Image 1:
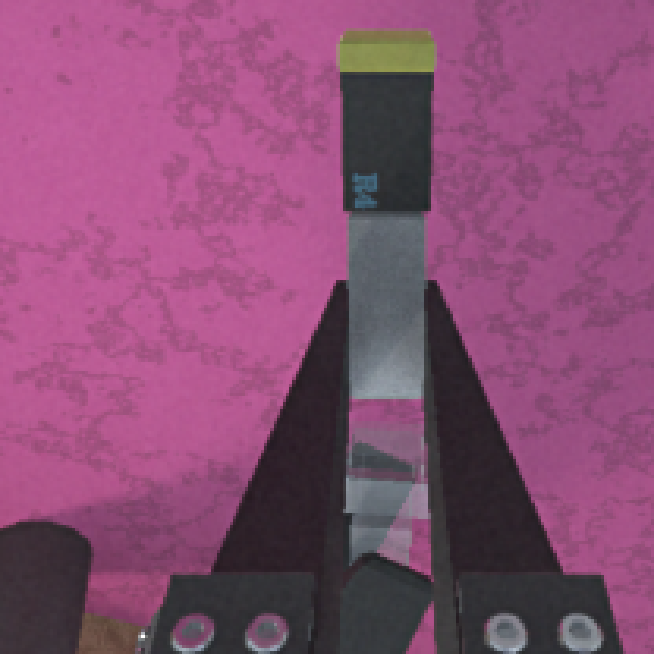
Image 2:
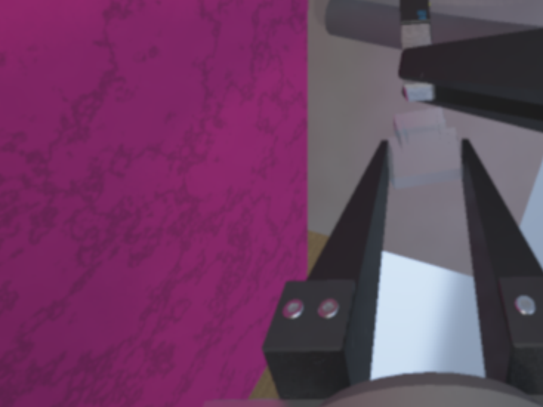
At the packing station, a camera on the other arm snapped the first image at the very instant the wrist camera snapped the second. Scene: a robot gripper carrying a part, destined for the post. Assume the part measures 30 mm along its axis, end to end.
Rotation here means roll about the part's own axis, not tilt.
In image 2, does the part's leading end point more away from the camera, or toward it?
Away
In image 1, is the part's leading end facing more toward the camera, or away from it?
Toward
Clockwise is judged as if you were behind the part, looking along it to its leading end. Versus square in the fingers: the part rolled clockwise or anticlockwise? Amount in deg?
7° anticlockwise
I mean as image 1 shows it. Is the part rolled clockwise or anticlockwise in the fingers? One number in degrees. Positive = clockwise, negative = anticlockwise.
7
